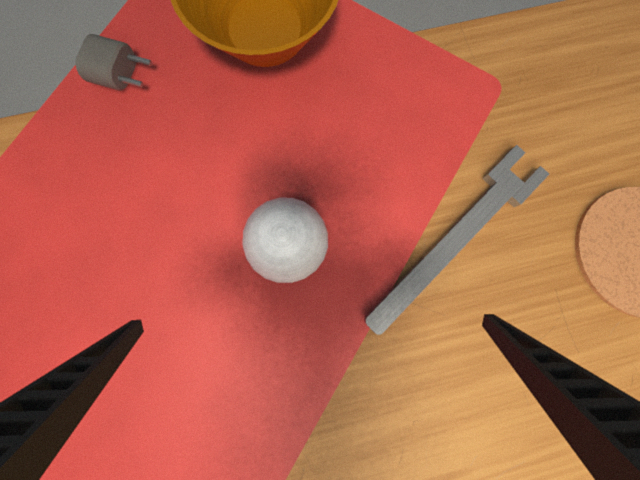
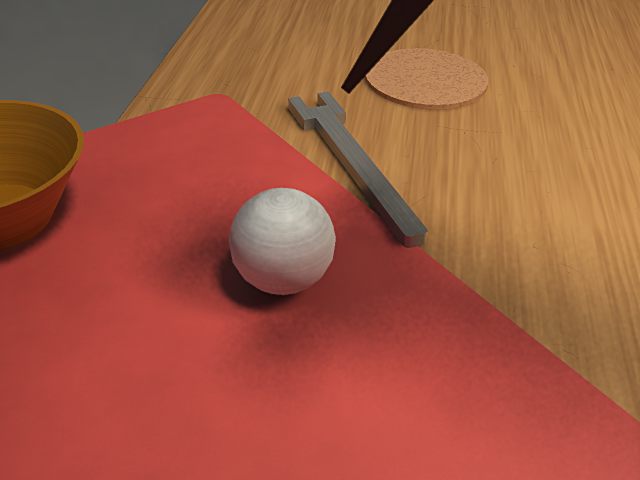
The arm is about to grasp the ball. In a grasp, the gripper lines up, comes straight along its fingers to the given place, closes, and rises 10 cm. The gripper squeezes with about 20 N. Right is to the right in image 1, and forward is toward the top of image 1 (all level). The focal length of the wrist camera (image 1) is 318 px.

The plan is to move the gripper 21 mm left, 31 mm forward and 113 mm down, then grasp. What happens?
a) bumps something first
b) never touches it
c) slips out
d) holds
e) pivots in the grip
d
